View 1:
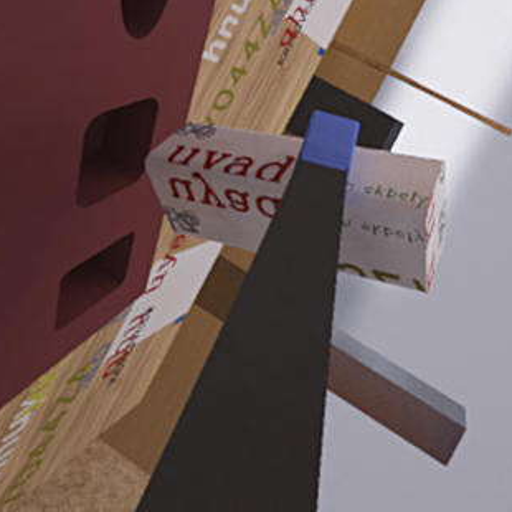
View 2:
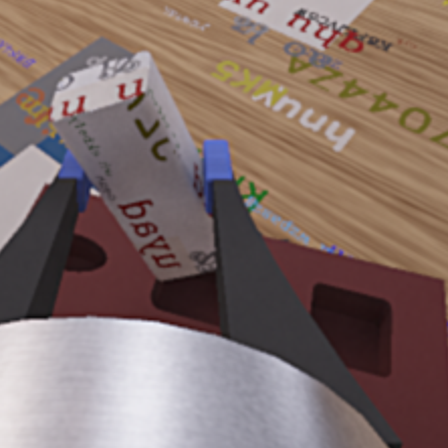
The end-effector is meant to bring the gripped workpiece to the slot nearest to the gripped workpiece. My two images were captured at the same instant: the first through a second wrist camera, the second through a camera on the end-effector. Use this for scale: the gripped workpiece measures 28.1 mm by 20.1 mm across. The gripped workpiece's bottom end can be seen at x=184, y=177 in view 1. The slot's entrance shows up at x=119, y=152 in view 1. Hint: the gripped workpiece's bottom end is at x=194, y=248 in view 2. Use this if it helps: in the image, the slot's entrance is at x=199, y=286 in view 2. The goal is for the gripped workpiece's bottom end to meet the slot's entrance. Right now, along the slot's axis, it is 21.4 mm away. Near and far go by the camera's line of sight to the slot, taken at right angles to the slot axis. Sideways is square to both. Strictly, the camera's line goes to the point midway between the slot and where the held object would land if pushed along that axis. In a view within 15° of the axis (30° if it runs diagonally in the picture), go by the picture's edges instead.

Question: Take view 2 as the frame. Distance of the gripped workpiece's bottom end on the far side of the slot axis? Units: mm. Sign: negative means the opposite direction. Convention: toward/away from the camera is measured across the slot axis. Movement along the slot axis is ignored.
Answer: 2
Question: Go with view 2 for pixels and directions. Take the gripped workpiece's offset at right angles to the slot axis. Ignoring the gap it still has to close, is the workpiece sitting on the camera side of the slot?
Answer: No
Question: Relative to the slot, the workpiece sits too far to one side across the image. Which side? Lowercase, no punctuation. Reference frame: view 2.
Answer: left
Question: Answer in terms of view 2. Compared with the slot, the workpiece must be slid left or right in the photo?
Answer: Right
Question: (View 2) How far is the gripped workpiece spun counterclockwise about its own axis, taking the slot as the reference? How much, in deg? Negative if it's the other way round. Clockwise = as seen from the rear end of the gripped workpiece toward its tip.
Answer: 15.4
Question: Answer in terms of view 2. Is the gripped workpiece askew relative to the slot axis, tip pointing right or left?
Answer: Right
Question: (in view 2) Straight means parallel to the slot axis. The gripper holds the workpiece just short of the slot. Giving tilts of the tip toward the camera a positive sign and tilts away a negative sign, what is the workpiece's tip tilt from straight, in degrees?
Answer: +4.5°
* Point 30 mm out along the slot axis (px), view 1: x=202, y=202
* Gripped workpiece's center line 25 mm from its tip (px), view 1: x=260, y=191
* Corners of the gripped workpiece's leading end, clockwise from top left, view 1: x=141, y=159, x=193, y=117, x=218, y=191, x=175, y=237
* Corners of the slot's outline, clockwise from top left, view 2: x=166, y=246, x=250, y=267, x=237, y=332, x=146, y=306
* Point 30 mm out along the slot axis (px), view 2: x=201, y=241
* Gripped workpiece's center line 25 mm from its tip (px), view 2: x=167, y=201
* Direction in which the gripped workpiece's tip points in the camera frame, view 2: [0.36, 0.74, 0.56]
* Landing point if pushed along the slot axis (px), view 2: x=193, y=280
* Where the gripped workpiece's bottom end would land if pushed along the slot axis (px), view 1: x=125, y=142
